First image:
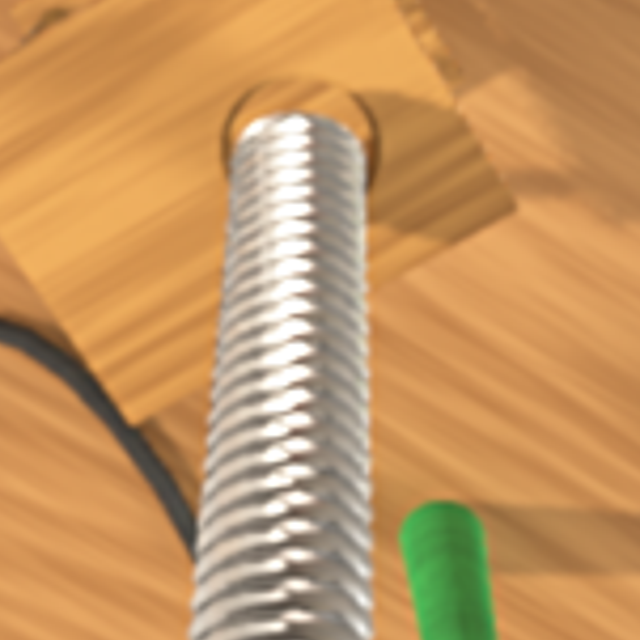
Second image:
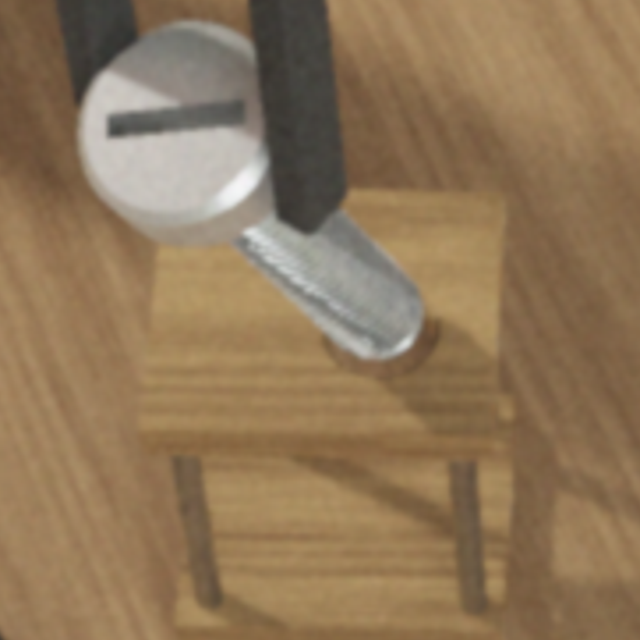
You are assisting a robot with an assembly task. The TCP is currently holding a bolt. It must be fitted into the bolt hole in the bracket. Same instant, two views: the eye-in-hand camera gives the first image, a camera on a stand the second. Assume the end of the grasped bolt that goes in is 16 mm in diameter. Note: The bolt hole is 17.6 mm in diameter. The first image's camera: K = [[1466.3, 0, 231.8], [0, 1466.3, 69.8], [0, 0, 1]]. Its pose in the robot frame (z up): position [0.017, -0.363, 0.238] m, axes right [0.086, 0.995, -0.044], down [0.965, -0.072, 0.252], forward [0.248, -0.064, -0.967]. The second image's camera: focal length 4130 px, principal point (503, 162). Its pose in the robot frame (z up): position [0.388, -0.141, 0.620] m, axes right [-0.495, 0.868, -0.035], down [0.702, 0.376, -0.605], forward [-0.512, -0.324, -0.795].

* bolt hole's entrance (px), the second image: (380, 329)
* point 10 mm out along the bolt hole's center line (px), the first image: (300, 176)
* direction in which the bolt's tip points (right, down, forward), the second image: [0.27, 0.31, 0.91]
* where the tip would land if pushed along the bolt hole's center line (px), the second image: (380, 327)
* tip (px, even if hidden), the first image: (298, 158)
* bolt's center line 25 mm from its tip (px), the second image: (332, 270)
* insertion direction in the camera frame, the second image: [0.04, 0.61, 0.80]

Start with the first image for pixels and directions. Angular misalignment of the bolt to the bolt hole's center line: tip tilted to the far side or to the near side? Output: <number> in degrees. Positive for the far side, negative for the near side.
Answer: -22

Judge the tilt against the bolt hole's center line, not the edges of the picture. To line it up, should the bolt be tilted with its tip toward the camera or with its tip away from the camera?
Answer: Tilt it 22° with its tip away from the camera.
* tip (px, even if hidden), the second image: (379, 315)
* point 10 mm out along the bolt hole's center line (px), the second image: (377, 293)
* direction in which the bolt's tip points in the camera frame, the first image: [0.06, -0.60, 0.80]
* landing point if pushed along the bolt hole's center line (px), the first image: (298, 149)
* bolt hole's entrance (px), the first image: (300, 150)
